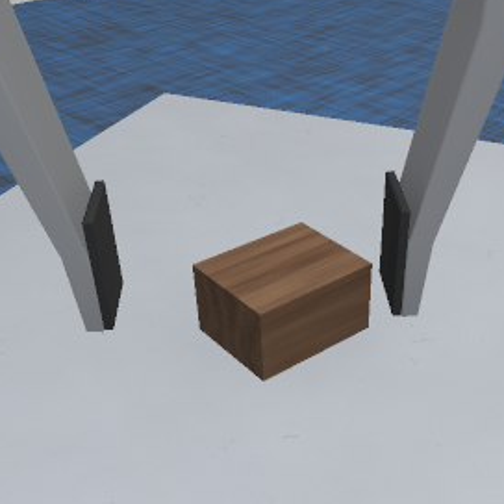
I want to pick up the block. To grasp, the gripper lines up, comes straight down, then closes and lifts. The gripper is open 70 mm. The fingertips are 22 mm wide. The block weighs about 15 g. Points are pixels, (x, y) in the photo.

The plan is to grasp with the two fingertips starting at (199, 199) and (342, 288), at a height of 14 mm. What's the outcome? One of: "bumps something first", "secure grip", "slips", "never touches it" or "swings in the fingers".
bumps something first
